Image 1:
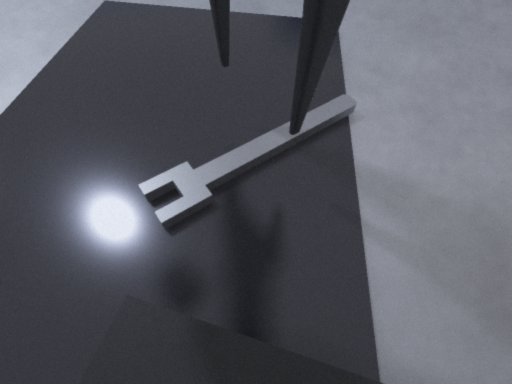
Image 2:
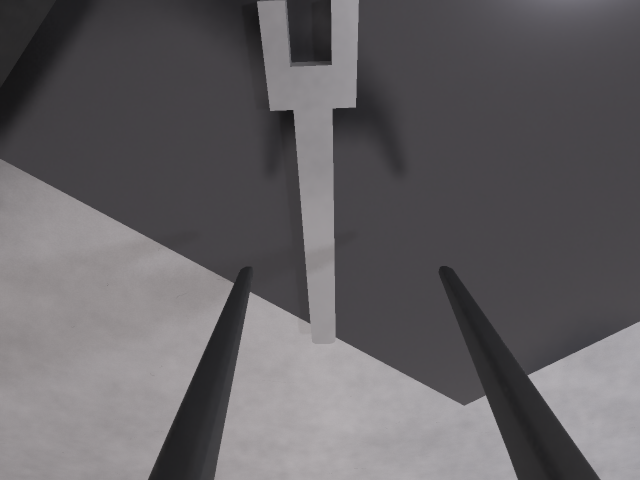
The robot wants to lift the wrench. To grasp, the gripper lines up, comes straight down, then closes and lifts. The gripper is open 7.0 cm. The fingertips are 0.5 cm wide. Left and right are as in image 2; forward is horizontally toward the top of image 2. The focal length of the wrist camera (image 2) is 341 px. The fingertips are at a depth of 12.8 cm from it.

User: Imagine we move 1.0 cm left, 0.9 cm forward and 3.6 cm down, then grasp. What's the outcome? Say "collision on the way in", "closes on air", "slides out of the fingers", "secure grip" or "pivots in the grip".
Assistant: secure grip

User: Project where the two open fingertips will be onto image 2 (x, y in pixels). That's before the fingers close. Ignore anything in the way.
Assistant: (239, 201) and (396, 201)

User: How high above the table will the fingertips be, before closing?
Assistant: 0.5 cm

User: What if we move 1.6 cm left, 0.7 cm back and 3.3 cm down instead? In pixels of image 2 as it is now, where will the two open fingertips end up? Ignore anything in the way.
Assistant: (230, 235) and (380, 235)

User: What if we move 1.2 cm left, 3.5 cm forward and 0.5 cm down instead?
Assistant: (207, 178) and (421, 178)

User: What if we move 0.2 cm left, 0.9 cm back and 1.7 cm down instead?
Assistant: (256, 260) and (418, 259)

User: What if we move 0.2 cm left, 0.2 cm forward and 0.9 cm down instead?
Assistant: (250, 252) and (427, 252)

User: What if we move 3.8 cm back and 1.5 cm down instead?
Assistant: (266, 308) and (413, 308)

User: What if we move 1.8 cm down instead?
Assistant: (259, 242) and (426, 241)
